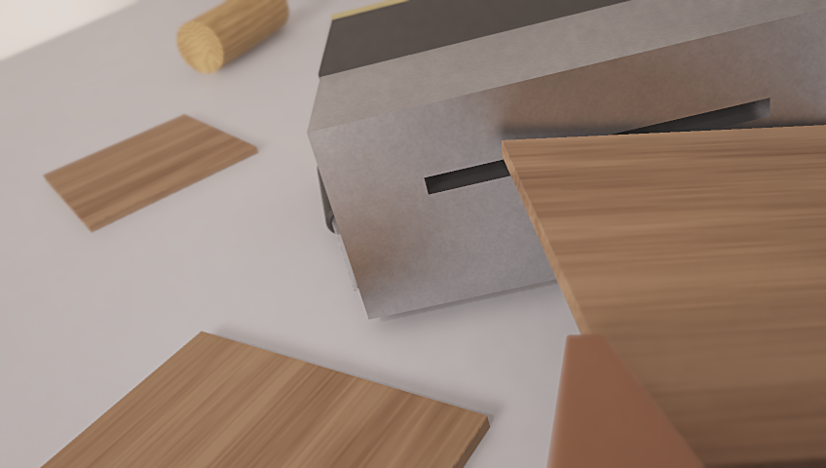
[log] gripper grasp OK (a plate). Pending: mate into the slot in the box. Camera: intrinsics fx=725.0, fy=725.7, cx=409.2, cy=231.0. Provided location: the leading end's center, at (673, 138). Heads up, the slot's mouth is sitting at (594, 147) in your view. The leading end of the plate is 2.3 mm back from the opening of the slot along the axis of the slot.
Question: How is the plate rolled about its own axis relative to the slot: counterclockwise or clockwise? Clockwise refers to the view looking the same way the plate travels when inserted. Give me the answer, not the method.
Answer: clockwise
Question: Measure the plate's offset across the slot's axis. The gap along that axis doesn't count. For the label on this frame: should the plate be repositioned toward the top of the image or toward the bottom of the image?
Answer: Bottom
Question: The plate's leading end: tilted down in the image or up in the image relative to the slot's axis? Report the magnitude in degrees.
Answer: up, 0.1°
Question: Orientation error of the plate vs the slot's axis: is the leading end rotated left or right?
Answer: left
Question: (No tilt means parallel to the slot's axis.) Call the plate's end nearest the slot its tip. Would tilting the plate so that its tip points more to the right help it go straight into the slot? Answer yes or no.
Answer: yes
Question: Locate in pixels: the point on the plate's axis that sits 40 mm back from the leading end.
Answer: (780, 245)
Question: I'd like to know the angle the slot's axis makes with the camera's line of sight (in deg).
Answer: 27.8°
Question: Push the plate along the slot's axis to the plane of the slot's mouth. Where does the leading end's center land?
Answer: (669, 134)
